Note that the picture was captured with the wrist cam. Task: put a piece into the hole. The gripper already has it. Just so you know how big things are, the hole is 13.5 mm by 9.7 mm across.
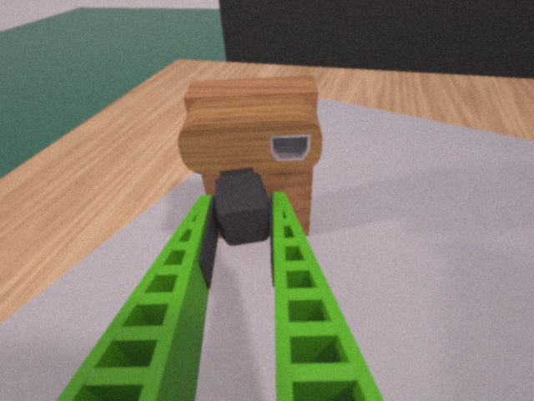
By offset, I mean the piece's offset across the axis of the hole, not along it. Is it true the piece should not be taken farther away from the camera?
Yes
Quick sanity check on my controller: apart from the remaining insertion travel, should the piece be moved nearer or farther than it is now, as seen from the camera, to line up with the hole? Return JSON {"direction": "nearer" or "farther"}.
{"direction": "nearer"}
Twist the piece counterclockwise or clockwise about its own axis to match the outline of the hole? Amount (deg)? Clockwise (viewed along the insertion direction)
1 deg clockwise
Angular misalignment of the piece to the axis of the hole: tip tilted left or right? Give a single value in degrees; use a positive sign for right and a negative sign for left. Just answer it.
-9
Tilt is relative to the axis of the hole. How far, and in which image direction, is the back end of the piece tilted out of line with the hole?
9° to the right
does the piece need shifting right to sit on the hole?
yes
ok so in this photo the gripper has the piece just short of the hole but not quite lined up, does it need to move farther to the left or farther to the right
farther to the right
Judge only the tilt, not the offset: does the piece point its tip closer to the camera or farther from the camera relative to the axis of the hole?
farther
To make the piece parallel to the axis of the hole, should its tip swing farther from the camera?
no
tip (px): (237, 179)
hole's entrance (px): (290, 148)
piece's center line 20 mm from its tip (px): (241, 201)
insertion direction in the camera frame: [0.00, -0.67, 0.75]
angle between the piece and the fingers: 17 deg
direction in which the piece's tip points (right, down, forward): [-0.16, -0.45, 0.88]
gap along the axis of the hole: 5 mm
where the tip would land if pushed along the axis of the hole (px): (238, 172)
